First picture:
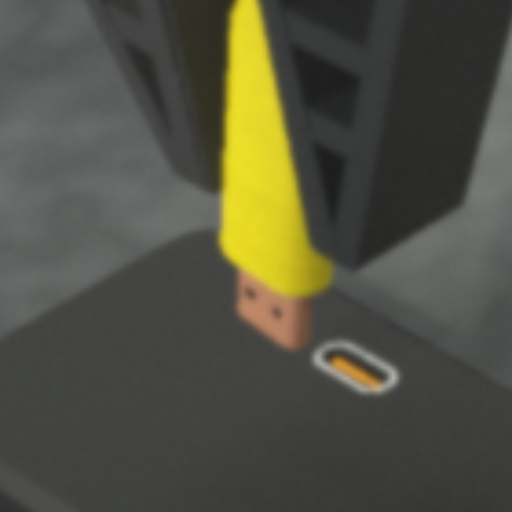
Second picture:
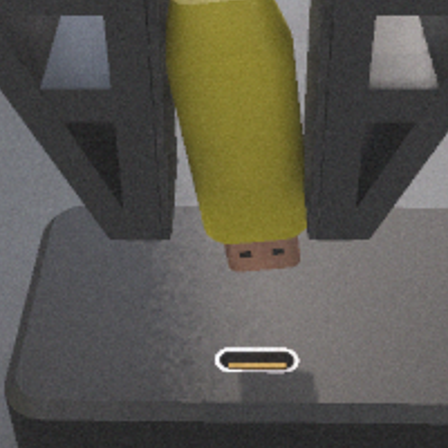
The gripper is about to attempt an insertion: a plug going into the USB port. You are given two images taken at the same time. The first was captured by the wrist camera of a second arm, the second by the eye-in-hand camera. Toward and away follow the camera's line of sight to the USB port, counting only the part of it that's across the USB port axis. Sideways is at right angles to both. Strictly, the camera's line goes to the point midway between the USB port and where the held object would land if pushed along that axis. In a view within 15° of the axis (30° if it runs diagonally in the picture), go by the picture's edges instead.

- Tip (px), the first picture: [273, 327]
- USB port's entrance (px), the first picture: [355, 367]
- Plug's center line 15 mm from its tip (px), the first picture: [280, 191]
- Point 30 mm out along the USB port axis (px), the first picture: [300, 103]
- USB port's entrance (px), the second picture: [257, 360]
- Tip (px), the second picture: [264, 262]
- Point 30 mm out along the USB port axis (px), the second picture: [260, 143]
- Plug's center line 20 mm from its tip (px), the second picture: [243, 136]
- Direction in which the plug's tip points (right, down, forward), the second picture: [0.13, 0.61, 0.78]
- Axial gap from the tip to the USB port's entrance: 8.7 mm
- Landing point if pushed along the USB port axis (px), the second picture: [263, 317]
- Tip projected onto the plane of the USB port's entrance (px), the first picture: [289, 402]
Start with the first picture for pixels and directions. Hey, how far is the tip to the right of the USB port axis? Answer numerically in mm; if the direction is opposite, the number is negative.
-6.4
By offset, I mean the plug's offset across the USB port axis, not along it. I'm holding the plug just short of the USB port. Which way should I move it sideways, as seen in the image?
Right.
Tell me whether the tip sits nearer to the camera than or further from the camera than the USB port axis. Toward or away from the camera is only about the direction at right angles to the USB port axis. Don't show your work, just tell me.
Nearer
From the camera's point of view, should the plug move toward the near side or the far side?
Toward the far side.
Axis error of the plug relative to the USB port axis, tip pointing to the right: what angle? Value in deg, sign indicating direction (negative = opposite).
-12
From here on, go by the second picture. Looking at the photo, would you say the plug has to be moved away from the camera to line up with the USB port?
No
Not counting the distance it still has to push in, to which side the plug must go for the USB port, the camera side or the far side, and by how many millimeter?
To the camera side, 7.1 mm.
